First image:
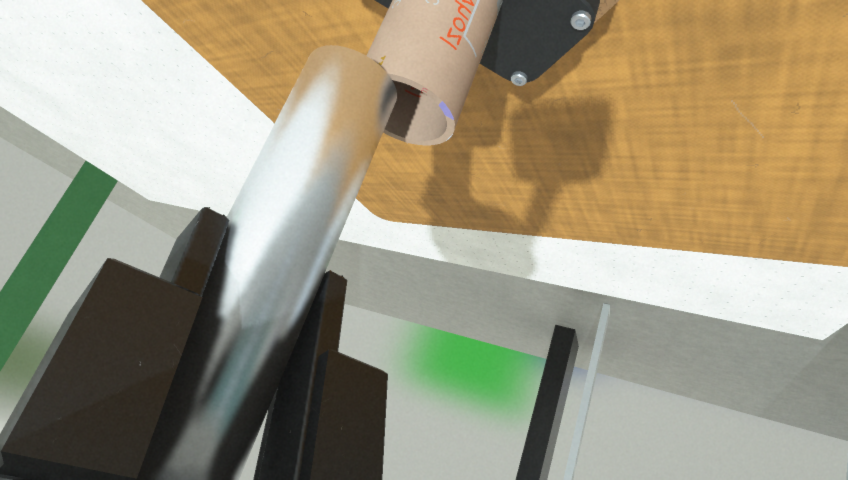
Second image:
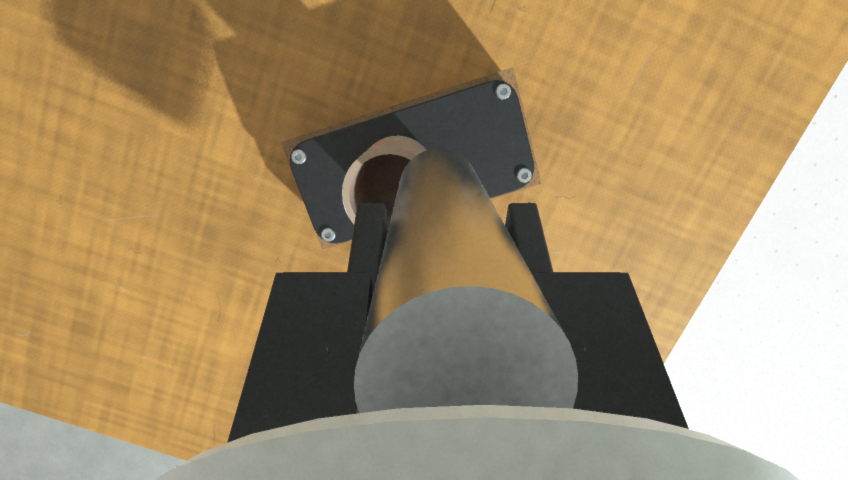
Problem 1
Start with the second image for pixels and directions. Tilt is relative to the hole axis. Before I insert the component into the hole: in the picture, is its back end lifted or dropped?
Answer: Dropped

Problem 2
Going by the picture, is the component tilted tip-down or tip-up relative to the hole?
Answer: tip-up

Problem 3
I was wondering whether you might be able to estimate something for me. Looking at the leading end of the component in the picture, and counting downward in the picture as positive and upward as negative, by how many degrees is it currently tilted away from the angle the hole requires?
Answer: -2°

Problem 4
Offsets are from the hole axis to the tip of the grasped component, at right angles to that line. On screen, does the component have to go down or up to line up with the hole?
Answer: Down

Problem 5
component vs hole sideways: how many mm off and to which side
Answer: 15.8 mm, right

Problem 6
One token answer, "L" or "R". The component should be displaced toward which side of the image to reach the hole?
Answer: L
